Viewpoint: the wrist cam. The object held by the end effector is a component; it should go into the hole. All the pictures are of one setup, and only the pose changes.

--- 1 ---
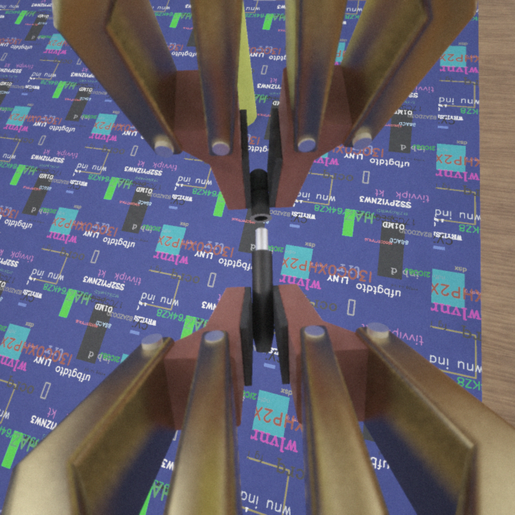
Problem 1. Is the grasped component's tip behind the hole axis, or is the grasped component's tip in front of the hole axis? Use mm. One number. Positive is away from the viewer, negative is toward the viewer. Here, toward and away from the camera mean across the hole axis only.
-1.3
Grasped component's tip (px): (261, 228)
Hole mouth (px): (261, 218)
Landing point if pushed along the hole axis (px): (260, 217)

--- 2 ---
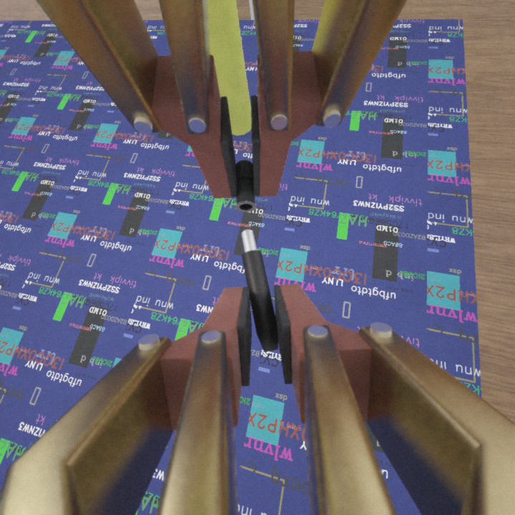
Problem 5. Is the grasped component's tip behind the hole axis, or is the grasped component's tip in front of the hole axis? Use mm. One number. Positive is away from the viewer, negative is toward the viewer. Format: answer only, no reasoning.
0.1
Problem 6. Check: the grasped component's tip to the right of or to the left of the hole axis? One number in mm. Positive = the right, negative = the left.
-0.1
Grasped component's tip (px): (246, 231)
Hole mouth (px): (246, 207)
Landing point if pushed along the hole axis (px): (245, 207)

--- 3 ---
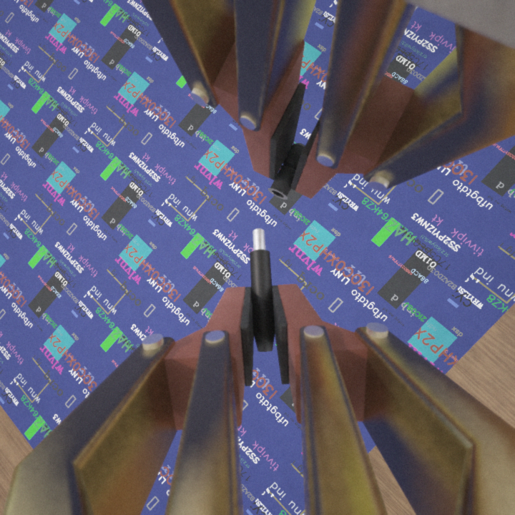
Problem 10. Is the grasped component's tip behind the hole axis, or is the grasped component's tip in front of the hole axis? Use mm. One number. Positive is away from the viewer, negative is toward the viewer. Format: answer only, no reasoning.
-2.1
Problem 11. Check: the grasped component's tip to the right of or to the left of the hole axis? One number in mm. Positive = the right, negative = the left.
-0.4
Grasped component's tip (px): (258, 229)
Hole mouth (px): (277, 193)
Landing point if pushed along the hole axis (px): (277, 192)

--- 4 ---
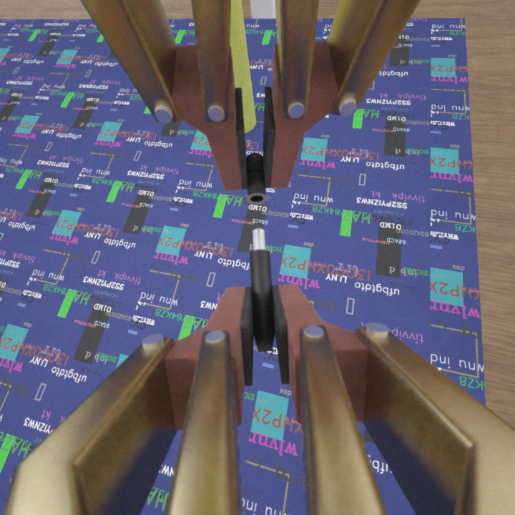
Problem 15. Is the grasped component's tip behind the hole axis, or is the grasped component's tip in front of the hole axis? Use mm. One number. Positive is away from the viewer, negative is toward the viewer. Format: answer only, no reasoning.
0.0
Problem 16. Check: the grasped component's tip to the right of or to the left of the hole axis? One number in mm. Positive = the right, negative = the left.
0.0
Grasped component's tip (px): (258, 229)
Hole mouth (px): (256, 198)
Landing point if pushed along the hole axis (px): (256, 198)

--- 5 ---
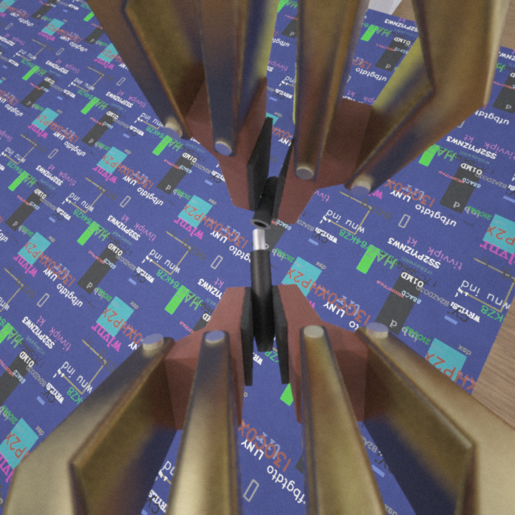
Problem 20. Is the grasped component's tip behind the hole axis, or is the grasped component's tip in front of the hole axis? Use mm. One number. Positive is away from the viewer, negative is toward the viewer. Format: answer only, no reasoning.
-0.2
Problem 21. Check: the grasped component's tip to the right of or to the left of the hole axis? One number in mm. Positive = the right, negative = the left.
0.0
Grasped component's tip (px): (258, 229)
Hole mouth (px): (260, 224)
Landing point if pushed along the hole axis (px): (260, 224)

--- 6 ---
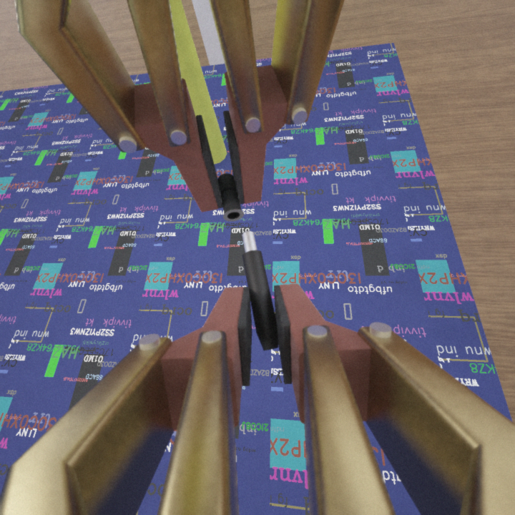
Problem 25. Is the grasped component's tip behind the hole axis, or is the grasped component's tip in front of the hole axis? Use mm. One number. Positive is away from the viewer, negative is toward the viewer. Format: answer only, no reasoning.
-0.1
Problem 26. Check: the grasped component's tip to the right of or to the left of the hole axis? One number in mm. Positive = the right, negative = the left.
4.8
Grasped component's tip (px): (247, 232)
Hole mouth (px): (233, 215)
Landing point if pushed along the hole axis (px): (243, 213)

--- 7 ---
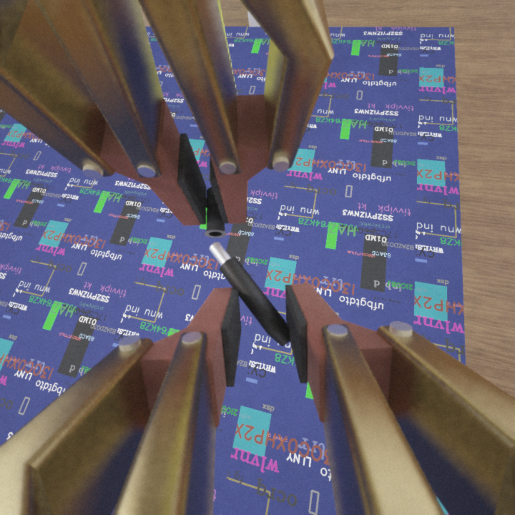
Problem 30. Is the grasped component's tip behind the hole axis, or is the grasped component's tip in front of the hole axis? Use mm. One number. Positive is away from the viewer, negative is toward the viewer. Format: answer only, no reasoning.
-3.9
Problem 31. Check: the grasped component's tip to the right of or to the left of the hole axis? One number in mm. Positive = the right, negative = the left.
-1.0
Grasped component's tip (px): (213, 244)
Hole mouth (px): (215, 234)
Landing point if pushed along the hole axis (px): (213, 230)
